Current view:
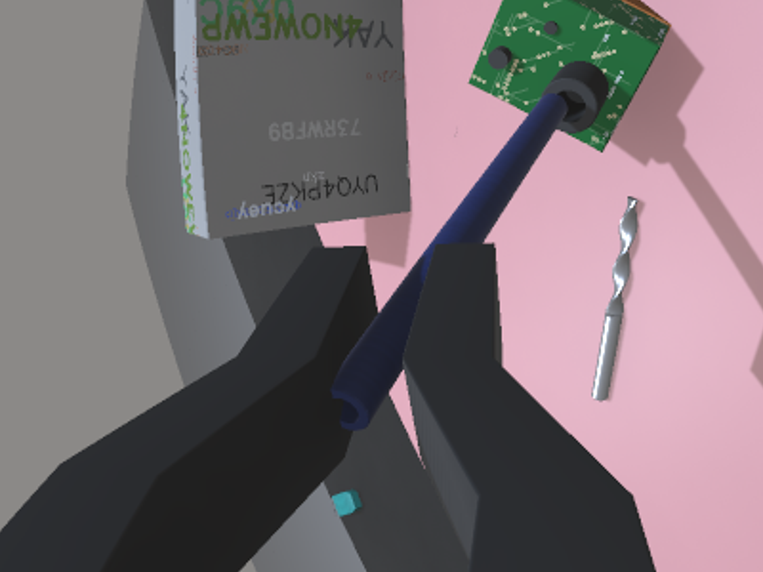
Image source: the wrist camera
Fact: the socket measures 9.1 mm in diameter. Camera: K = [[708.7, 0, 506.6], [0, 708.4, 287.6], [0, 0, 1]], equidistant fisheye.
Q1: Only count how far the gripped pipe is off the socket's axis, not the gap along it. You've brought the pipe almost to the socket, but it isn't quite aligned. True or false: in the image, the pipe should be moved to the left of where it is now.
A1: False
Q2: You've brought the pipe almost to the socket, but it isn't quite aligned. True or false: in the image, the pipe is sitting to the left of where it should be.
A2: True
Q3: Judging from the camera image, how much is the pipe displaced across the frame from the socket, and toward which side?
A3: 3 mm toward the left
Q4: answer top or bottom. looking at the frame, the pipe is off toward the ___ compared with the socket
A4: top
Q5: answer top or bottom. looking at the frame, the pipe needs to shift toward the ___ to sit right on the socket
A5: bottom
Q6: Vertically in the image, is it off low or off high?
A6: High
